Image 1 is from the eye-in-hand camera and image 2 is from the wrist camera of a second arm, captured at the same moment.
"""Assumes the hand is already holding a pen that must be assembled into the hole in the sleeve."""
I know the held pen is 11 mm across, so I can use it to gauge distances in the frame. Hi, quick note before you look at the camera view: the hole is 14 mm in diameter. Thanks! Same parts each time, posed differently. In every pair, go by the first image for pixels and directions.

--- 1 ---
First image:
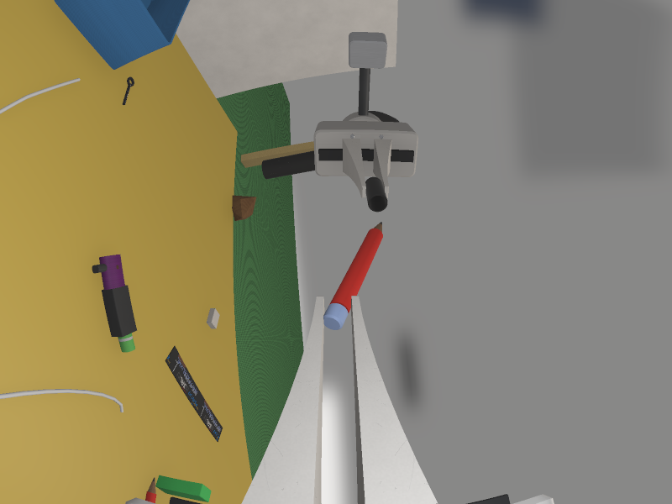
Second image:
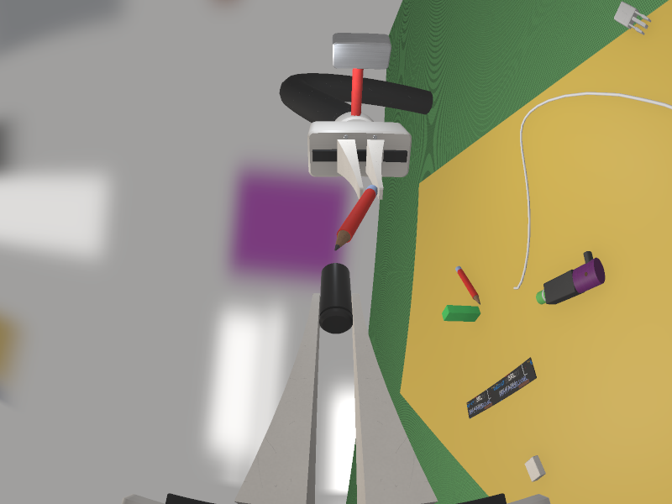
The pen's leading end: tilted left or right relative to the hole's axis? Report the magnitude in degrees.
right, 19 degrees
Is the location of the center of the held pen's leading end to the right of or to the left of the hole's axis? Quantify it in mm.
left, 1 mm
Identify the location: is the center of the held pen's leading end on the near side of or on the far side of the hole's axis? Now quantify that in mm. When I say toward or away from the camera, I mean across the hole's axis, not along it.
far side, 2 mm
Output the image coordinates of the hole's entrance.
(377, 203)
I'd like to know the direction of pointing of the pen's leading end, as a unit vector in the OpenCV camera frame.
[0.35, -0.55, 0.76]
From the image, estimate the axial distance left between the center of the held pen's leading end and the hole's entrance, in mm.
27 mm

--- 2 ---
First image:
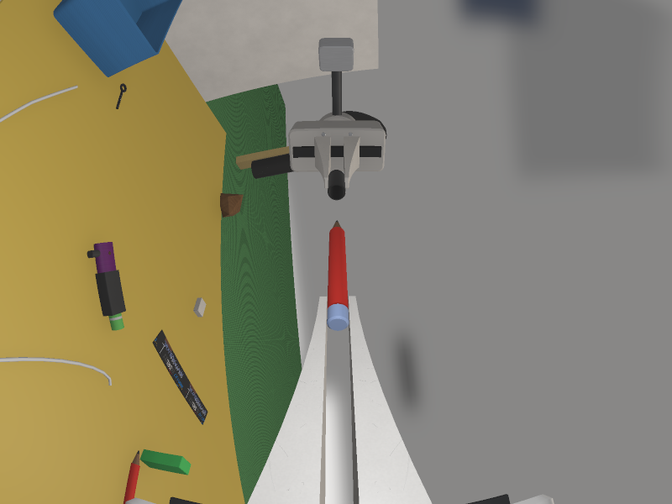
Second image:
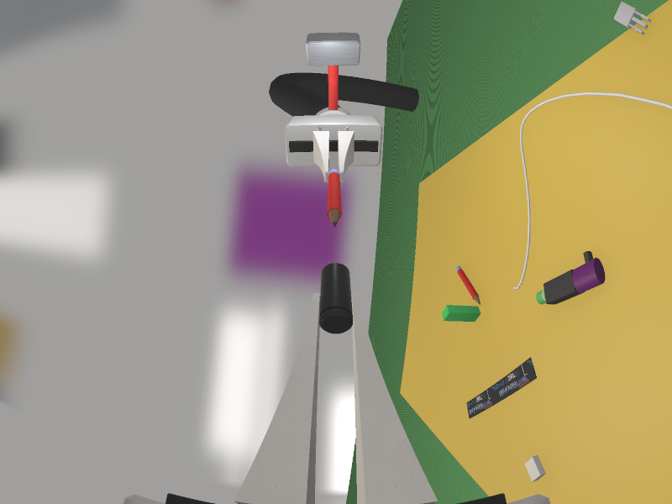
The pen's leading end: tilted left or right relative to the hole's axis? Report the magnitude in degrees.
0 degrees
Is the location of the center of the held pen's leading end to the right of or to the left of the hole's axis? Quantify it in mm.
0 mm
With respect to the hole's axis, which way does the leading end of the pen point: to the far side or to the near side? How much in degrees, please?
0 degrees
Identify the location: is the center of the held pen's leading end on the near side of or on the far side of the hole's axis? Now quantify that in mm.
0 mm
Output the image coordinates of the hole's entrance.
(336, 192)
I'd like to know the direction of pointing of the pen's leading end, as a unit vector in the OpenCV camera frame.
[0.00, -0.57, 0.82]
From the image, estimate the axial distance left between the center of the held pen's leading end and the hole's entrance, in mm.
53 mm

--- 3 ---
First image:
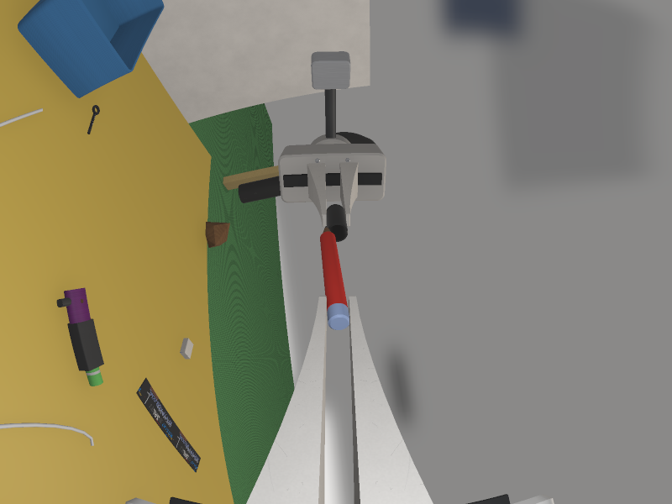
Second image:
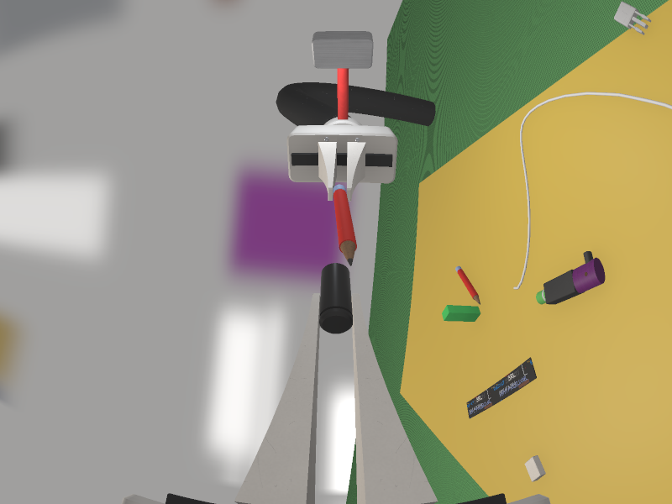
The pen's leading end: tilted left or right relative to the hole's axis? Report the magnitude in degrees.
left, 2 degrees
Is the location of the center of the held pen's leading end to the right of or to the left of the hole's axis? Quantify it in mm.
left, 8 mm
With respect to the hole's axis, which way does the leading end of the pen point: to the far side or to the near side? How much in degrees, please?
0 degrees
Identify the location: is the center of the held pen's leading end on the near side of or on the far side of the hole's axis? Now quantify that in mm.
near side, 6 mm
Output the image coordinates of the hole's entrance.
(337, 232)
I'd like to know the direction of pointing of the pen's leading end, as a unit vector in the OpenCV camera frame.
[-0.09, -0.53, 0.84]
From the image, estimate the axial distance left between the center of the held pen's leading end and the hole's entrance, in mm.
0 mm

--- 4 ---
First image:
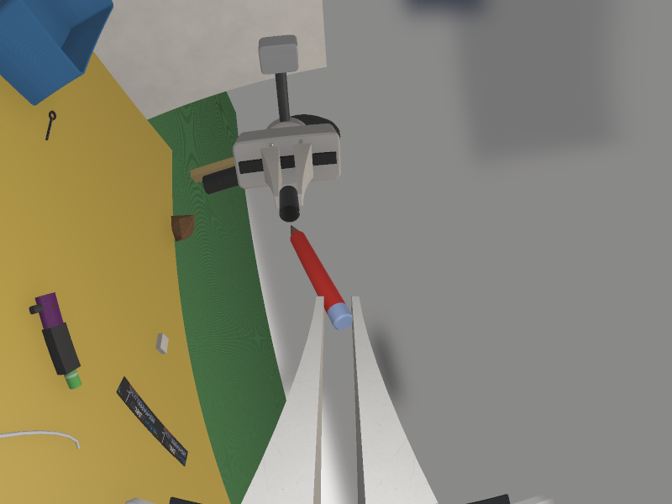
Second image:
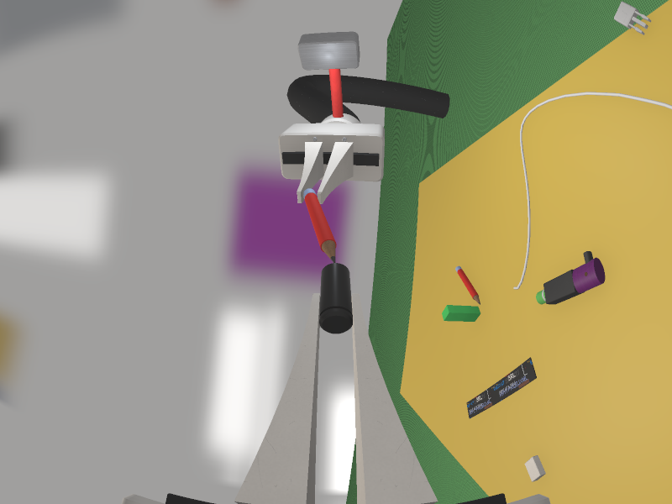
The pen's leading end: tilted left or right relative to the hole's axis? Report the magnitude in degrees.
left, 12 degrees
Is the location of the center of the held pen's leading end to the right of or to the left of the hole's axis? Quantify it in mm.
right, 1 mm
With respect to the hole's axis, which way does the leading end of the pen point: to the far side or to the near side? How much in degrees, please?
0 degrees
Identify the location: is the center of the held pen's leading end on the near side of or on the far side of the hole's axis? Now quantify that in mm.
far side, 3 mm
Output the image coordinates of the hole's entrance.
(289, 213)
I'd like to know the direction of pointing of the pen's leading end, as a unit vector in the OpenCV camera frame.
[-0.36, -0.53, 0.77]
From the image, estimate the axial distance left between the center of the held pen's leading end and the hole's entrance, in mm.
15 mm
